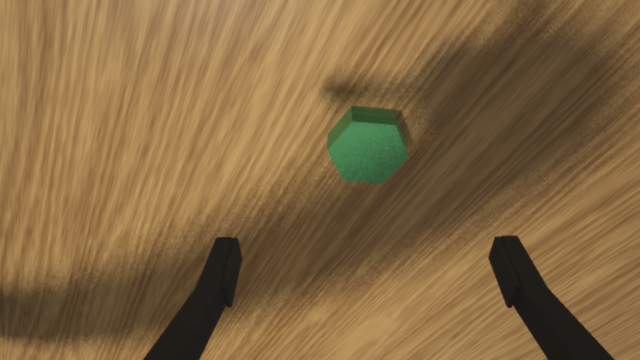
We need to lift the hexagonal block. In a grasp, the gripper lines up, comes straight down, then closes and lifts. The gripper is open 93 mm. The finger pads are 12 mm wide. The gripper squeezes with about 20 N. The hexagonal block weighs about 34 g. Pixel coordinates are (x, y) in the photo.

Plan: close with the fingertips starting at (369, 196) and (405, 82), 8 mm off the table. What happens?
It's held firmly, and lifts cleanly.
